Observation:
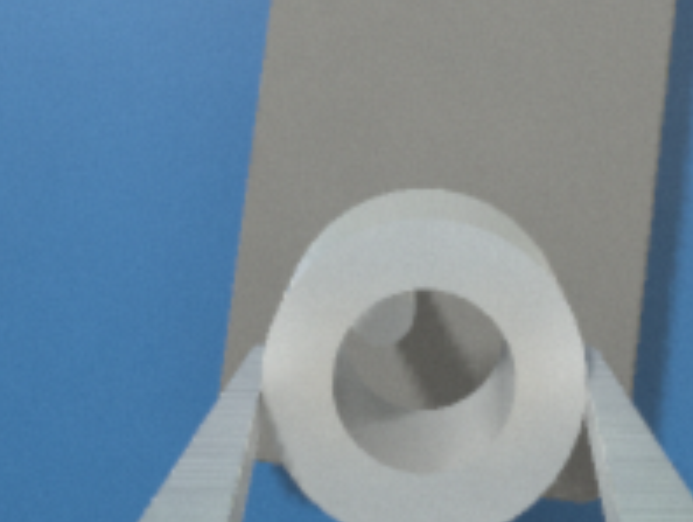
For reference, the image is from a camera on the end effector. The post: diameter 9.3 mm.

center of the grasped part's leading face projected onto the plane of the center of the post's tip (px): [423, 303]
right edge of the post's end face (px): [414, 312]
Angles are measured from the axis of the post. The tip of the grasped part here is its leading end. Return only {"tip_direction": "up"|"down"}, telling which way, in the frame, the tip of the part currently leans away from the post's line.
{"tip_direction": "up"}
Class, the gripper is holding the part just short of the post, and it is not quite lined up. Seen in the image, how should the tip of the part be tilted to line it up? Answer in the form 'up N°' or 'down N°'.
down 2.8°
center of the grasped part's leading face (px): [423, 329]
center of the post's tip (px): [381, 312]
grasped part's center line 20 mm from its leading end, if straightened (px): [423, 369]
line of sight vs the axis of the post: 11.8°
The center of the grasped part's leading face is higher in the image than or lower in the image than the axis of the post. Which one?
higher
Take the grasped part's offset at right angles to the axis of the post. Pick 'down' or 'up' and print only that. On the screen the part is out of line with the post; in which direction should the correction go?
down
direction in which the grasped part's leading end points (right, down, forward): [0.00, 0.01, 1.00]
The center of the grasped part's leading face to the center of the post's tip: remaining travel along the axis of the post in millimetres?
Unclear from nearly end-on: probably 10 to 29 mm. A look from the side would settle it.
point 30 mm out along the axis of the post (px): [372, 365]
